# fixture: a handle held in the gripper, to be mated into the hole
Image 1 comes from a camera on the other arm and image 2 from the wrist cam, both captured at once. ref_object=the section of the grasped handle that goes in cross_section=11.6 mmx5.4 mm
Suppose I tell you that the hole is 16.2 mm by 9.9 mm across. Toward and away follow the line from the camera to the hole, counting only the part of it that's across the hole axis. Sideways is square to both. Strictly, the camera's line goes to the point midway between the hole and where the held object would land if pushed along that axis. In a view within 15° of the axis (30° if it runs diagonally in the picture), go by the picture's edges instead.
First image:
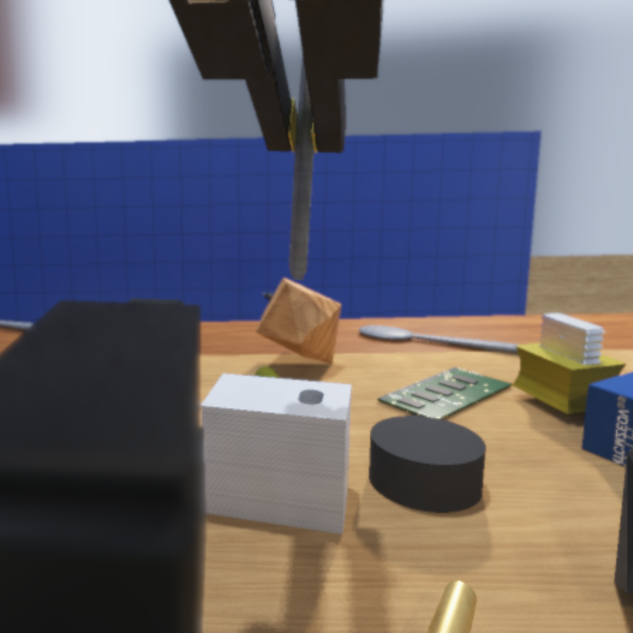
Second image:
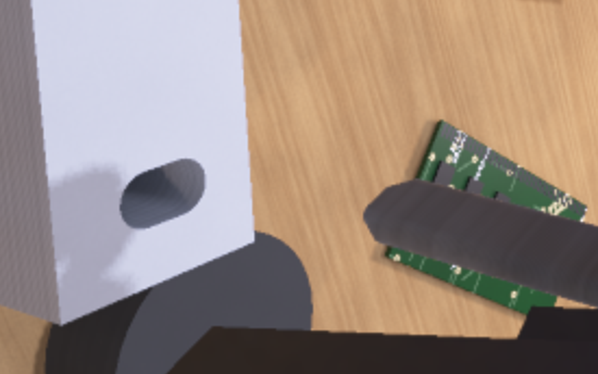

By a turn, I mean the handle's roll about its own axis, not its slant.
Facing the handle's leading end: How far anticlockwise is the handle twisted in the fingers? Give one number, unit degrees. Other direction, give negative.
-22
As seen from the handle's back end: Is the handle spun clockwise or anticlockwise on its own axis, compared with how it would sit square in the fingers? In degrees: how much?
Anticlockwise, 22°
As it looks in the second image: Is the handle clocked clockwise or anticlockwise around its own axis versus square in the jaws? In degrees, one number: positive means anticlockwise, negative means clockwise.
22
